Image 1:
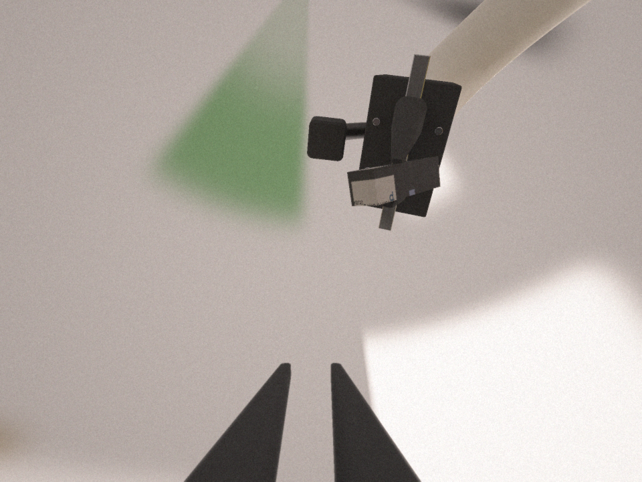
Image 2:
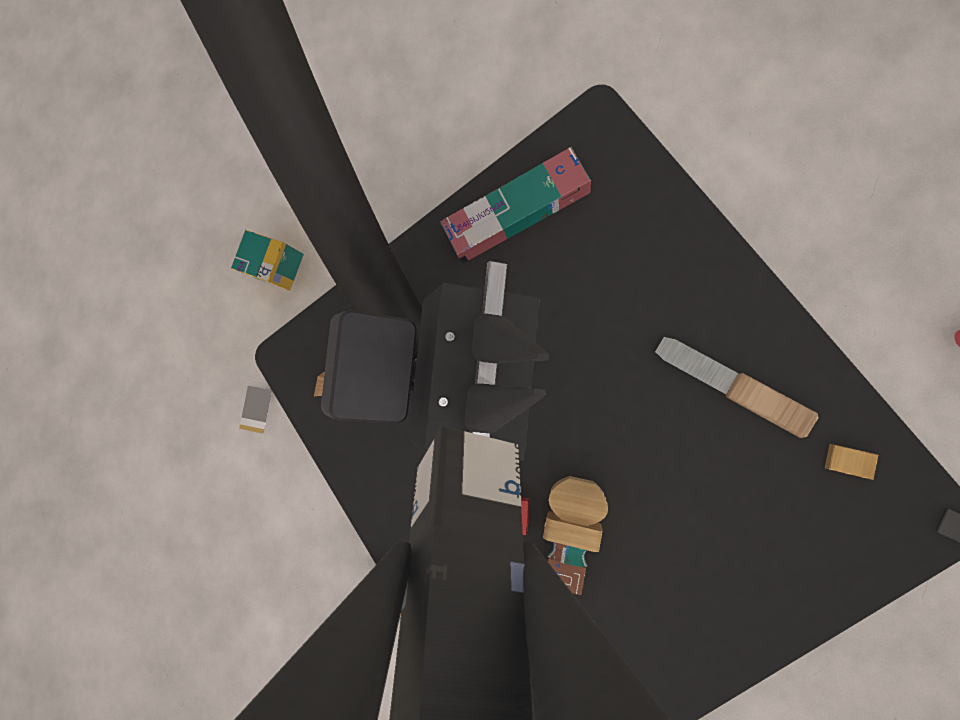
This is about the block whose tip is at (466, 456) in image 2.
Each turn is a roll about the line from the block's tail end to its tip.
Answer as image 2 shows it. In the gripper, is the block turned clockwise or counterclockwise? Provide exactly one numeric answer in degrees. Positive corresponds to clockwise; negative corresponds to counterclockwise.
22
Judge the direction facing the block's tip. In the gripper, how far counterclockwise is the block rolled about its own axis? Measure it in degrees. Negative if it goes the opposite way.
22
